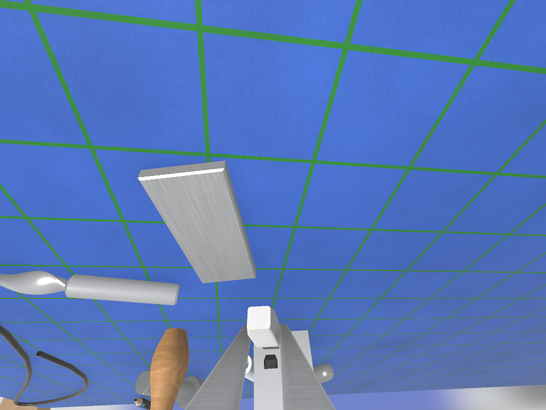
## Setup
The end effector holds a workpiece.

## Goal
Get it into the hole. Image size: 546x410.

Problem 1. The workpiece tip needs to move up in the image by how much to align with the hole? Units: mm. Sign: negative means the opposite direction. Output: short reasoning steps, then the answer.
Tip at (271, 341), hole at (270, 361)
Gap along the axis ≈ 37.8 mm
Pushed straight in, it lands at (271, 360)
Its miss has a component of 0.6 px up in the image
Scale that way ≈ 1.84 px/mm
Offset = 0.6 / 1.84 = 0.3 mm
Answer: -0.3
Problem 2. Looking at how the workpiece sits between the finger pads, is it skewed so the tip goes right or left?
right
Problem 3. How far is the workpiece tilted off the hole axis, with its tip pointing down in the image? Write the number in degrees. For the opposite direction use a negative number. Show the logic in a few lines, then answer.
Tip at (271, 341)
30 mm back along its center line: (261, 322)
If it were straight, that would be at (271, 318)
The difference has a component of 3.4 px down in the image
At about 2.39 px/mm, that's 3.4 / 2.39 = 1.4 mm
Its tail end leans asin(1.4 / 30) = 3° that way, so its tip points up in the image
Answer: -3
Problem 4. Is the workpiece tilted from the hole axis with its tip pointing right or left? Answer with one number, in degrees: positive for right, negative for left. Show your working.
Tip at (271, 341)
30 mm back along its center line: (261, 322)
If it were straight, that would be at (271, 318)
The difference has a component of 9.6 px left
At about 2.33 px/mm, that's 9.6 / 2.33 = 4.1 mm
Its tail end leans asin(4.1 / 30) = 8° that way, so its tip points right
Answer: 8
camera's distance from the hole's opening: 18.9 cm
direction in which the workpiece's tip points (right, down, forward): [0.14, 0.65, 0.75]
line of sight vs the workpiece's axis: 16 degrees
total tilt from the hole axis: 8 degrees
